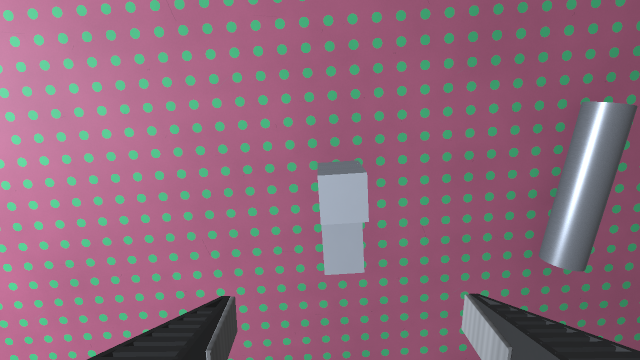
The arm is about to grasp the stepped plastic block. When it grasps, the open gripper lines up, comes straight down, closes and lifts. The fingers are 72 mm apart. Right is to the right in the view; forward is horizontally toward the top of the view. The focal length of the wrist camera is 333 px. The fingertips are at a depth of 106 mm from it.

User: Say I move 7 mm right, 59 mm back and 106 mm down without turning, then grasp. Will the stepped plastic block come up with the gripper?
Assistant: No

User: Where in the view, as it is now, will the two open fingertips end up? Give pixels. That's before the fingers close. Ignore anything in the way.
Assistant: [288, 295] and [396, 294]

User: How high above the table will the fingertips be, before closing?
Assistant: 23 mm
